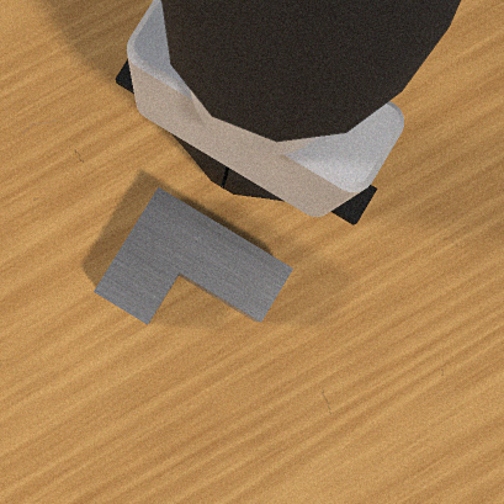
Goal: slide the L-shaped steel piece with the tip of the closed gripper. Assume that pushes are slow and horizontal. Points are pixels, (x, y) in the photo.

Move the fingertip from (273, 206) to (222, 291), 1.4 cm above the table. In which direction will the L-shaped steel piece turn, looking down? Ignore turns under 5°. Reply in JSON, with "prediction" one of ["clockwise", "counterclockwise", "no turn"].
{"prediction": "clockwise"}
